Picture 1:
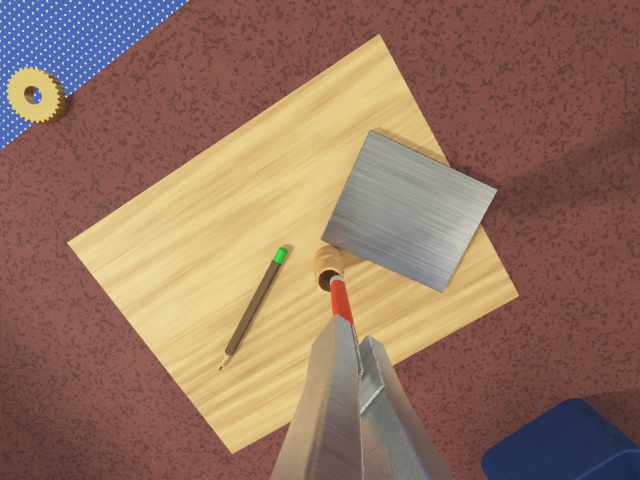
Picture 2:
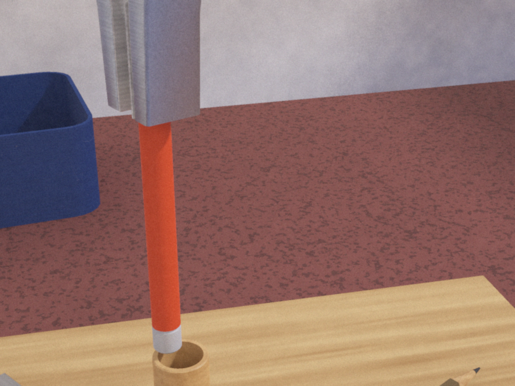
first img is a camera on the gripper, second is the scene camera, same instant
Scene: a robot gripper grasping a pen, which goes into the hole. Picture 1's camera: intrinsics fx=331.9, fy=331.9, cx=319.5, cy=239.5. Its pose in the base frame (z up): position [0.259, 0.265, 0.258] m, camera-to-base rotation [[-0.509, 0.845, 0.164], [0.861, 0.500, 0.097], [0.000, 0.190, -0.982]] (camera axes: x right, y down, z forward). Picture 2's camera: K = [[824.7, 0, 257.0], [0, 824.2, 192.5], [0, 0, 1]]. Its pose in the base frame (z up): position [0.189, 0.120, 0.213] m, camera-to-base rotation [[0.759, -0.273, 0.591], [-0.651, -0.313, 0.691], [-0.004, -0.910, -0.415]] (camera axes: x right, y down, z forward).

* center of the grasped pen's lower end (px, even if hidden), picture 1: (336, 281)
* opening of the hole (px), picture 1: (329, 280)
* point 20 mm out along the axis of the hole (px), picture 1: (330, 291)
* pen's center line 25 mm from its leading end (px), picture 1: (339, 295)
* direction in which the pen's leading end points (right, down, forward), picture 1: [0.00, -0.19, 0.98]
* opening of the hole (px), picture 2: (180, 354)
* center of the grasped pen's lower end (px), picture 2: (167, 347)
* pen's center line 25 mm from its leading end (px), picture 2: (163, 280)
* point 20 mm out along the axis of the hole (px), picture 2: (177, 301)
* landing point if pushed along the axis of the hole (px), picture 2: (168, 352)
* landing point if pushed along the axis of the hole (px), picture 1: (336, 280)
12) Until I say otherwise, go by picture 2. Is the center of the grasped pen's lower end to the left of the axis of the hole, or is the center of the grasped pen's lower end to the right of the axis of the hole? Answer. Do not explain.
left
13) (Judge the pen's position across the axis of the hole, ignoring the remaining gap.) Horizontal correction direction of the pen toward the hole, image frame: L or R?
R
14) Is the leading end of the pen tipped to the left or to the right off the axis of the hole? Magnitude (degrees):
0 degrees
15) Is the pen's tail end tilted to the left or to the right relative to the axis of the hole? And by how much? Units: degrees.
0 degrees
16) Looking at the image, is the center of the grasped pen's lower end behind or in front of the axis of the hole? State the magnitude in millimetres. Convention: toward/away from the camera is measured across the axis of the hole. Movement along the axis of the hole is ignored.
2.0 mm behind
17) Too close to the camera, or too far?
Too far.
